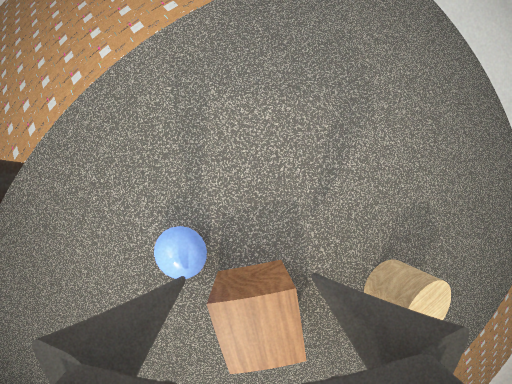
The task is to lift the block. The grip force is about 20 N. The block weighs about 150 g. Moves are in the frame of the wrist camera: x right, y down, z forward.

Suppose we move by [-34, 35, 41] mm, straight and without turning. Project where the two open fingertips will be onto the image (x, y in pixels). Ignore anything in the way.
[166, 294] and [261, 296]

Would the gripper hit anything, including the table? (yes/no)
yes
